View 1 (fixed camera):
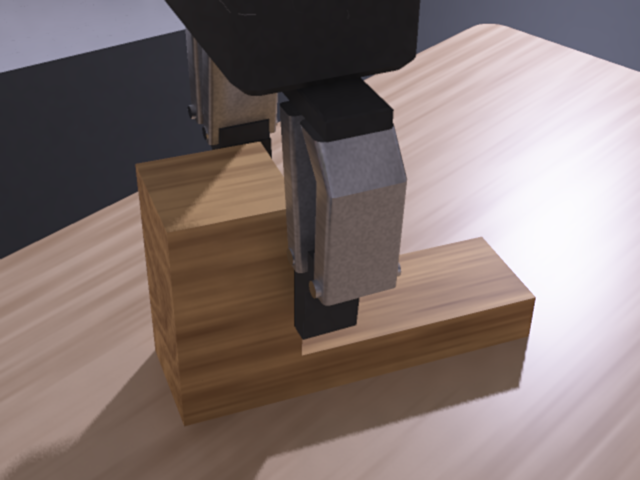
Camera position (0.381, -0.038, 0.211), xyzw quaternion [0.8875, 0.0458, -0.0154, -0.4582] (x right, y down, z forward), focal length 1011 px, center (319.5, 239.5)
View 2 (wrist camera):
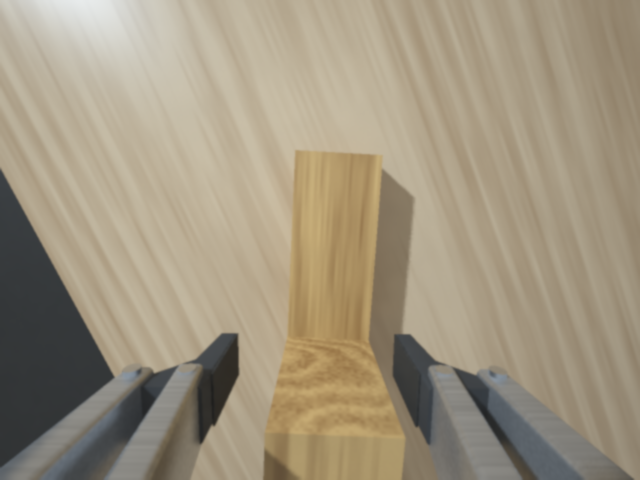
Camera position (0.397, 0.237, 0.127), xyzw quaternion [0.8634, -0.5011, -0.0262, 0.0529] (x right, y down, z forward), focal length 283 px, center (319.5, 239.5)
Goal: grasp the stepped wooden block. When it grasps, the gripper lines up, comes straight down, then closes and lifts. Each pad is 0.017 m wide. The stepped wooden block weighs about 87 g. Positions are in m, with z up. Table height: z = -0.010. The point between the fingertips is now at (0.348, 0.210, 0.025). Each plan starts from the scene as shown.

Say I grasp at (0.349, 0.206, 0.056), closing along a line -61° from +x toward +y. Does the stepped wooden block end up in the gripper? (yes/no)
yes

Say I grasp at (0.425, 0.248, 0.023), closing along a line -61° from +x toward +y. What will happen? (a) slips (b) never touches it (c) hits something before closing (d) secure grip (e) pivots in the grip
b

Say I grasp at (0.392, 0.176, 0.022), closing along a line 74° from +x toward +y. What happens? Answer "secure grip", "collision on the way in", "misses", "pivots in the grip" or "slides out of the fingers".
misses

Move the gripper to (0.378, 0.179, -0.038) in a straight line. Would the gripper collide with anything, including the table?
Yes

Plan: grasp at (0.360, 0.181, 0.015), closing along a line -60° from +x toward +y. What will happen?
A finger hits the stepped wooden block on the way in.

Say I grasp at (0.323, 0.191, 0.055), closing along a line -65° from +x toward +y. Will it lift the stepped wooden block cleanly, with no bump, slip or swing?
Yes

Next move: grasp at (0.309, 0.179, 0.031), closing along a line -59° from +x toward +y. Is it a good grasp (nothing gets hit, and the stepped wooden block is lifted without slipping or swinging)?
No

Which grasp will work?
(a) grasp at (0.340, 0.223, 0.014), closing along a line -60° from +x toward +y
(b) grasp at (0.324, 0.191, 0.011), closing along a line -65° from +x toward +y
(b)

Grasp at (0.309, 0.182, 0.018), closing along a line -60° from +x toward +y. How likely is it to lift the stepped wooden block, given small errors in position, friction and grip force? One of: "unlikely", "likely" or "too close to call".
too close to call

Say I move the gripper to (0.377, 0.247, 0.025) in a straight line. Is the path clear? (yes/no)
yes
